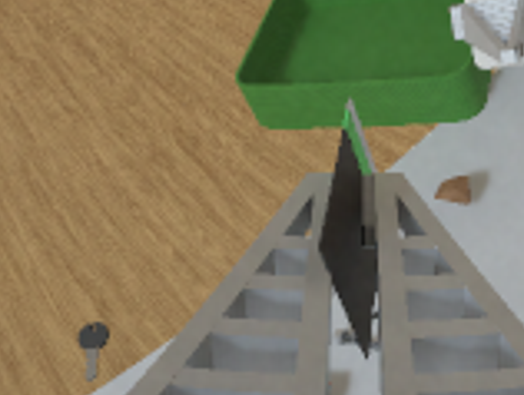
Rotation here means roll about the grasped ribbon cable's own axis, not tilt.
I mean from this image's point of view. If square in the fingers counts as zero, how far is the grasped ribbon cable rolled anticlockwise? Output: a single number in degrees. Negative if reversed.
17
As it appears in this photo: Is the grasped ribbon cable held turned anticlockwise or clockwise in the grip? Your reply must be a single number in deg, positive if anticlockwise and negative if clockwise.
17
